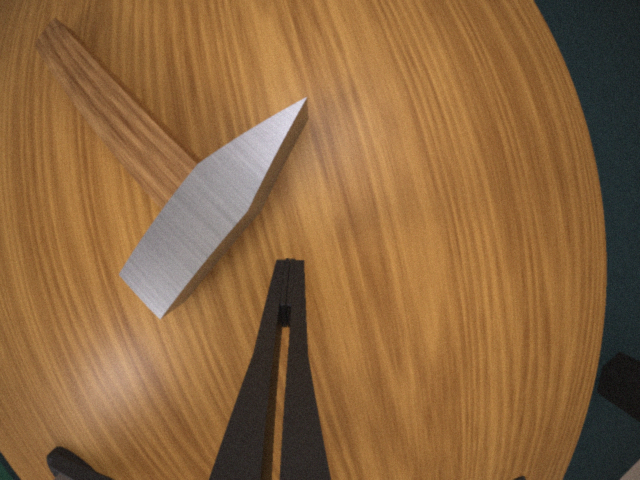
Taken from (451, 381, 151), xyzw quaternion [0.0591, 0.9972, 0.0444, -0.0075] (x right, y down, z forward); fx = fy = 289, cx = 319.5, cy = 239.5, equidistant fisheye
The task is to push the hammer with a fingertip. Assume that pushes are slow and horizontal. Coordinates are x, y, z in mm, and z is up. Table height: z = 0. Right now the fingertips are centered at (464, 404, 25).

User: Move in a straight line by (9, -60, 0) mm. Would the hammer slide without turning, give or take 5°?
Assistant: No

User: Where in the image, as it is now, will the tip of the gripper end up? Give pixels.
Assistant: (256, 137)

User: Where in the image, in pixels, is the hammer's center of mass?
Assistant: (189, 202)

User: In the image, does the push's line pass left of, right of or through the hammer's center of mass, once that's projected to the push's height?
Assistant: Right of it

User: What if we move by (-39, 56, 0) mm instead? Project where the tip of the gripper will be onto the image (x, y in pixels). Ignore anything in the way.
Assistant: (384, 367)
